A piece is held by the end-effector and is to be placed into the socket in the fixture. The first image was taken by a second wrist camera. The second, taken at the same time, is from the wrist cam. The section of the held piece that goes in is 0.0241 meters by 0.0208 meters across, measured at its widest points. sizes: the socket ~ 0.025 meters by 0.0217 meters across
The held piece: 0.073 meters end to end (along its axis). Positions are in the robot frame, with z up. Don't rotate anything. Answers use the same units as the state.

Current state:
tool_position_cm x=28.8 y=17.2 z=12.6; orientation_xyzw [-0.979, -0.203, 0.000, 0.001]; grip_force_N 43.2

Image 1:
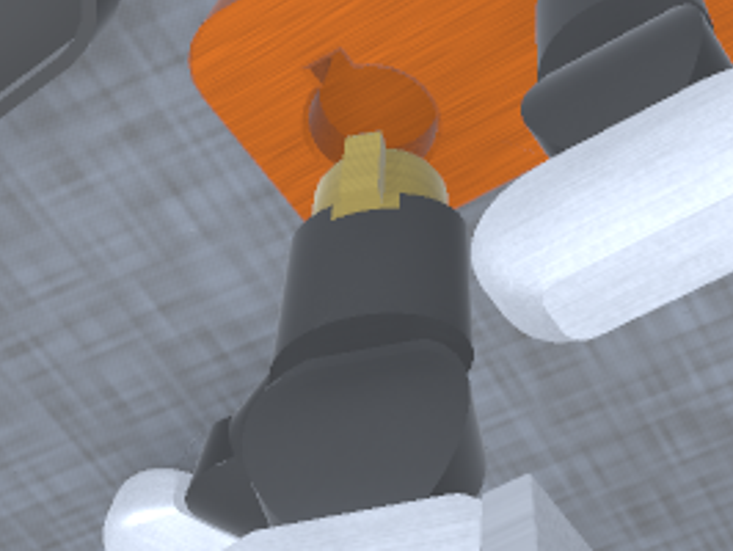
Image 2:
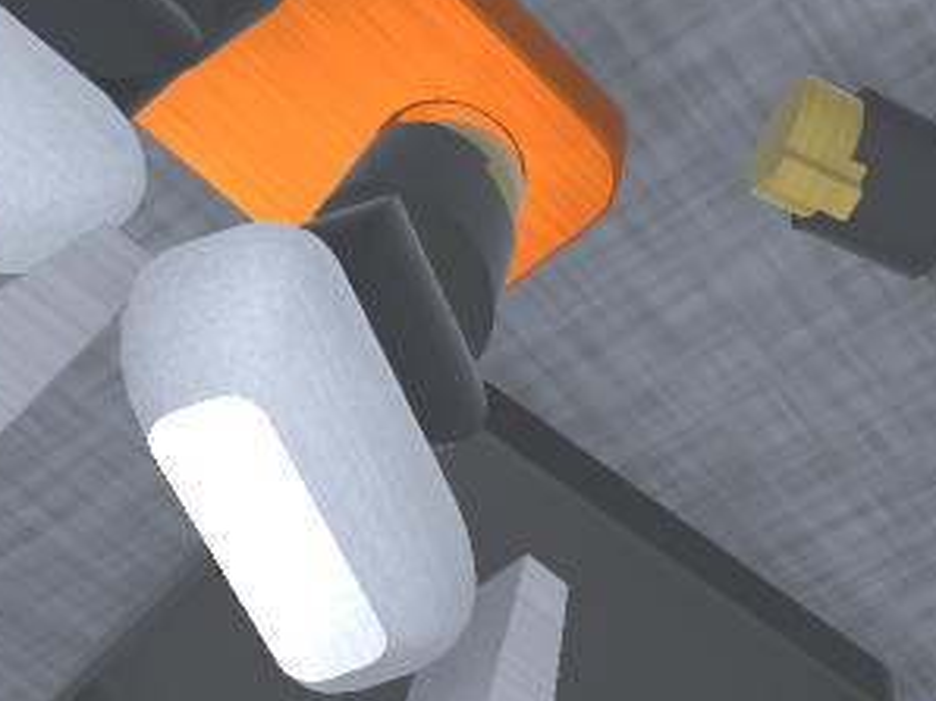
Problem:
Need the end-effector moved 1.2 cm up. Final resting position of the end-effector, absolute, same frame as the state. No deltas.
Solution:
x=28.8 y=17.2 z=13.8
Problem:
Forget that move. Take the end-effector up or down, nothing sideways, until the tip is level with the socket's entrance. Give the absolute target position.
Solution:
x=28.8 y=17.2 z=11.3
